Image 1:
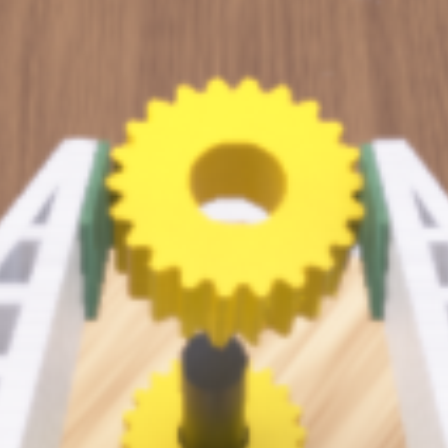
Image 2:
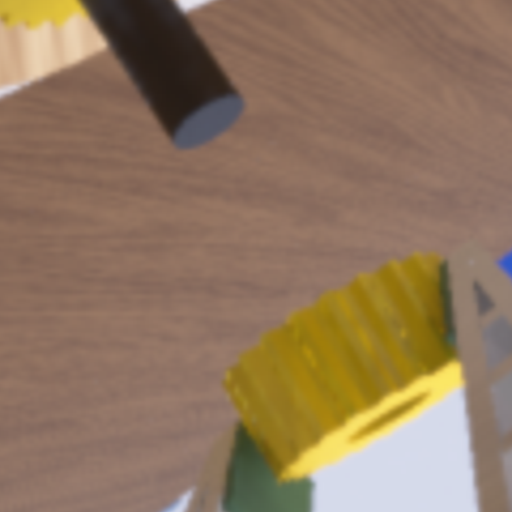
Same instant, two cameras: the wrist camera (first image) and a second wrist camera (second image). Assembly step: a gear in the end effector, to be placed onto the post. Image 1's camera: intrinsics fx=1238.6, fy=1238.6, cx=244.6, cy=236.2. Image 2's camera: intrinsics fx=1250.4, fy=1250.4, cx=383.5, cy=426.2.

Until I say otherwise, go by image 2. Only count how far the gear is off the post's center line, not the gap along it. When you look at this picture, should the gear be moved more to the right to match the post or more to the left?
right
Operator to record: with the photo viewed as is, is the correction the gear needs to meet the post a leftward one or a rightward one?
Rightward
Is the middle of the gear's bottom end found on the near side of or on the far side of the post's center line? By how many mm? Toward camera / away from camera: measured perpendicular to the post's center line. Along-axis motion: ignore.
4.3 mm to the far side
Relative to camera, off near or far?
Far
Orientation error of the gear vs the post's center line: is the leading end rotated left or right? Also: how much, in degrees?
3° right
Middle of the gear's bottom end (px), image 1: (231, 239)
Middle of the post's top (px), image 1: (214, 360)
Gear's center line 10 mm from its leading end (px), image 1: (235, 203)
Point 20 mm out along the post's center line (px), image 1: (214, 301)
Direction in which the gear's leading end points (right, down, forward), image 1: [-0.07, 0.51, 0.86]
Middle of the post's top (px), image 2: (209, 123)
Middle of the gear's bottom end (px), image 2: (332, 322)
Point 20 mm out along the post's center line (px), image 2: (287, 240)
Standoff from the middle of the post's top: 32.2 mm
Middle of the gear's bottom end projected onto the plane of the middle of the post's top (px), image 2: (208, 137)
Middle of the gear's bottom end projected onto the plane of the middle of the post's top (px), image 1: (228, 340)
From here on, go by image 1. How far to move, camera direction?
3.7 mm toward the camera.
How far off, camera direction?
3.7 mm too far from the camera.
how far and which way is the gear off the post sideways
2.3 mm right
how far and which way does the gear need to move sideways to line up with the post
2.3 mm left
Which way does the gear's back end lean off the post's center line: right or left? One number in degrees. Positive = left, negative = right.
-3
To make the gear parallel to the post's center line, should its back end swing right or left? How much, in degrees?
3° left
